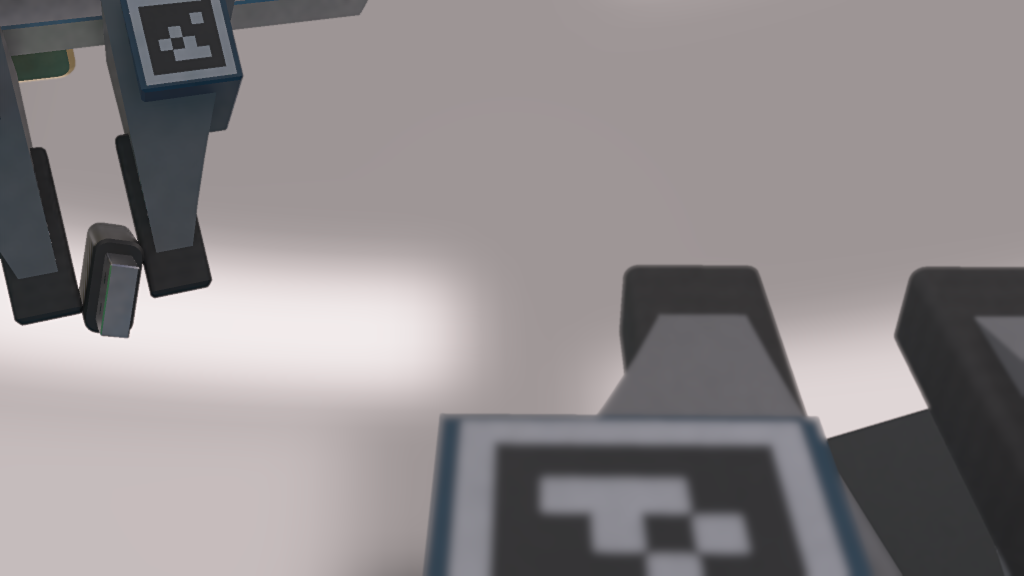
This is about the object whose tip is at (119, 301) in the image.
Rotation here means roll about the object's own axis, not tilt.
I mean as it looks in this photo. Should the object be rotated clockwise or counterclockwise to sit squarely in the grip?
counterclockwise
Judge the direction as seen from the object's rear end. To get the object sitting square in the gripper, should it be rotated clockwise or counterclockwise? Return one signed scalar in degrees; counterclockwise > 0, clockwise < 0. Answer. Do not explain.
-20
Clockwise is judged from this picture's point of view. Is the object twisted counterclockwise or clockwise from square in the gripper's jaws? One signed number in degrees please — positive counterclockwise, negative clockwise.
-20
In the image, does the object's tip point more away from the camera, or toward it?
toward
